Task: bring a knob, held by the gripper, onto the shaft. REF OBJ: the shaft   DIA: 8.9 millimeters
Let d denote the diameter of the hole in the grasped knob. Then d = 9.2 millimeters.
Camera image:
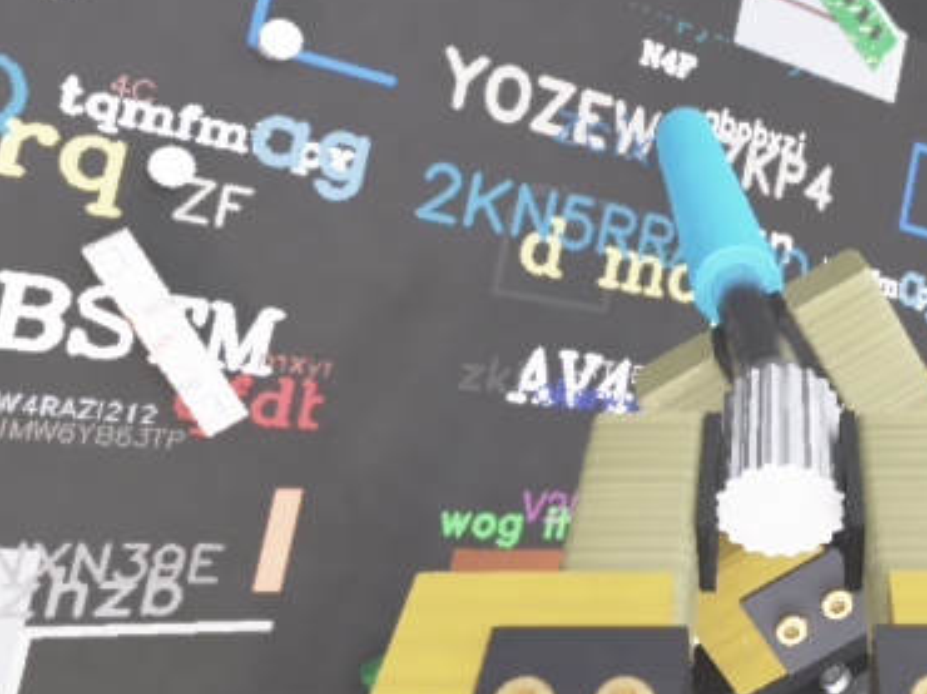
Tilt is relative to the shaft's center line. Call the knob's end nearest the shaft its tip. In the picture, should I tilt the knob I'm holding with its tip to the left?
Yes
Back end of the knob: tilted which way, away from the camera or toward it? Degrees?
Away from the camera, 7°
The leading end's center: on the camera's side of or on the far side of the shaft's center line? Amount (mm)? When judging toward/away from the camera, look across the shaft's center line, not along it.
0.0 mm
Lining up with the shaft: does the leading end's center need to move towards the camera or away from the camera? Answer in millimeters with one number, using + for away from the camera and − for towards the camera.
0.0
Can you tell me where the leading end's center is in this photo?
x=779, y=409
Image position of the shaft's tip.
x=771, y=386
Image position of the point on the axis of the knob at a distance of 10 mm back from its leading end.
x=780, y=465
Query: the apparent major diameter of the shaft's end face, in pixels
66
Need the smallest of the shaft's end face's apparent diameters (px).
57
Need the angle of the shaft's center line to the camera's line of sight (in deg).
31
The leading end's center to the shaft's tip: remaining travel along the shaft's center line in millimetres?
6.0 mm
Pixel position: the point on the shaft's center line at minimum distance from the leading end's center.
x=779, y=409
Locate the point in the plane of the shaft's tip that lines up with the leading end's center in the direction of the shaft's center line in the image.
x=771, y=386
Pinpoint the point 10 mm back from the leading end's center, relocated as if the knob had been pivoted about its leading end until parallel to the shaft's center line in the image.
x=795, y=452
